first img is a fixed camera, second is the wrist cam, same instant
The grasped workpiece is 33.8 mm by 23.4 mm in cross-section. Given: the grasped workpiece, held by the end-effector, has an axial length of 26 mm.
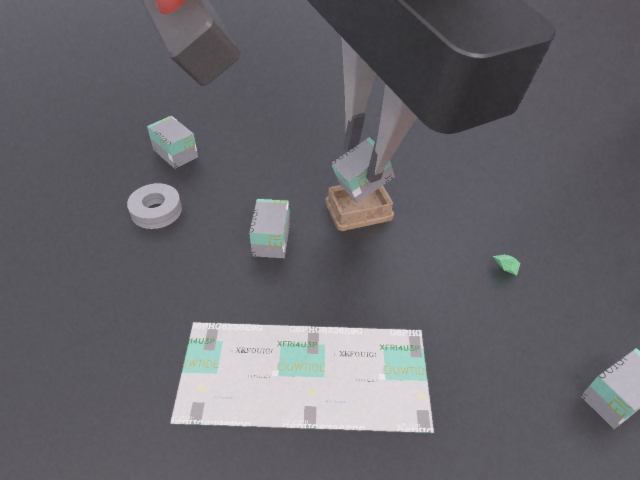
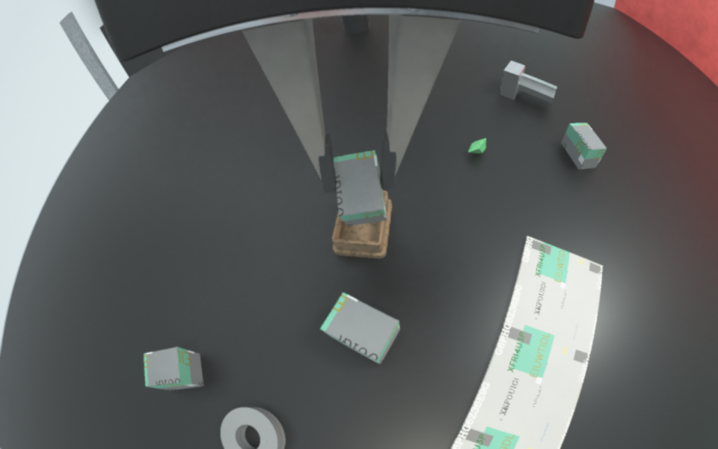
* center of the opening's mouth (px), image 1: [360, 195]
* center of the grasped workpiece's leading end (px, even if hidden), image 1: [367, 181]
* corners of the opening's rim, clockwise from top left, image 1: [333, 189], [375, 181], [387, 202], [344, 211]
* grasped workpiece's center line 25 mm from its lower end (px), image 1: [359, 159]
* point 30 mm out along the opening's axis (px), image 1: [363, 165]
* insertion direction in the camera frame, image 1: [-0.02, 0.67, 0.74]
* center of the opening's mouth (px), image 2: [360, 215]
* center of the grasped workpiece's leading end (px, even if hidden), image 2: [364, 196]
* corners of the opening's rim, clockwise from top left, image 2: [347, 193], [382, 194], [375, 239], [337, 237]
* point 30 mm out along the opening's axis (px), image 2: [353, 186]
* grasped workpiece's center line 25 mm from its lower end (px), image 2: [357, 182]
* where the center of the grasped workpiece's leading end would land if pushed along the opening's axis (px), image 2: [367, 212]
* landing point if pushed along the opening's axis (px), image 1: [365, 199]

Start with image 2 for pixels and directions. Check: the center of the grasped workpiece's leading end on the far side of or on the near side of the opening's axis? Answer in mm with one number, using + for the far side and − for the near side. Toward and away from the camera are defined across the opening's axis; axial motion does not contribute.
0.5

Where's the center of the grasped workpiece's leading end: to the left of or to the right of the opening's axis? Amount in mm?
right, 4.9 mm

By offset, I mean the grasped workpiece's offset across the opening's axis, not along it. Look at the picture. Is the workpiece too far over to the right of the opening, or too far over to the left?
right

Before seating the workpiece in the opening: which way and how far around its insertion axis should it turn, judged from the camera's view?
clockwise 12°

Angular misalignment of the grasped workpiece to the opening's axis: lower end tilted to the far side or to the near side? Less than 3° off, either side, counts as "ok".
far side

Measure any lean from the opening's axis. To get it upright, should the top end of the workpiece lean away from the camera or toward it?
away
